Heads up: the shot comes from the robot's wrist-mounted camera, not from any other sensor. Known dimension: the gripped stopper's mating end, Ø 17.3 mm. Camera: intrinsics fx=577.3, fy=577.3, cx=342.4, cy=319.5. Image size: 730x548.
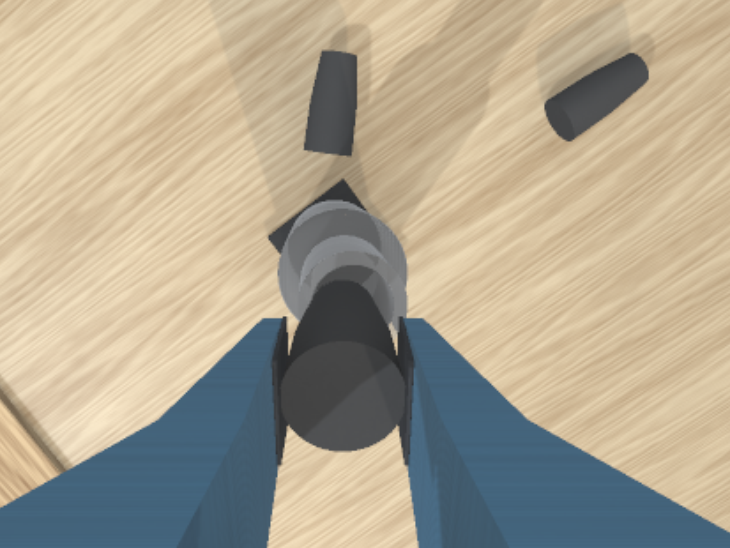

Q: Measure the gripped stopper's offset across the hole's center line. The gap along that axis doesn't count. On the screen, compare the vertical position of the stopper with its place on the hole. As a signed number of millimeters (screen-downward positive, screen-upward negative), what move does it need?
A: +1.2 mm
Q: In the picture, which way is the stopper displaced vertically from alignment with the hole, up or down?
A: Up
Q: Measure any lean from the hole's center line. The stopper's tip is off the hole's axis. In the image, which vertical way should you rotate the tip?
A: Down
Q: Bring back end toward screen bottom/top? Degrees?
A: Toward screen top, 9°
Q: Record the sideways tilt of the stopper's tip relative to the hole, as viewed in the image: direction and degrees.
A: Right, 3°
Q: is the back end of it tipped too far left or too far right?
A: left
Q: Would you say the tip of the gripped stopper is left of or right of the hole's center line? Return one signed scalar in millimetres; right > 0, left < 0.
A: -2.7
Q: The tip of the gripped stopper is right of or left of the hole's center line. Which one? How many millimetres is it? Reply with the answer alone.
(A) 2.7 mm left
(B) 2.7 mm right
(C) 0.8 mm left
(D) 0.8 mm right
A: A
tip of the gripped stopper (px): (342, 310)
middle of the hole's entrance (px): (352, 306)
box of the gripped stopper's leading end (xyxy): [310, 279, 374, 340]
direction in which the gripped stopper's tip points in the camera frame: [0.00, -0.38, 0.92]
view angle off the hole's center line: 13°
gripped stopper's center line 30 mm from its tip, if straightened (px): (352, 355)
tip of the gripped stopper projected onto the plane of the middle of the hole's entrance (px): (340, 300)
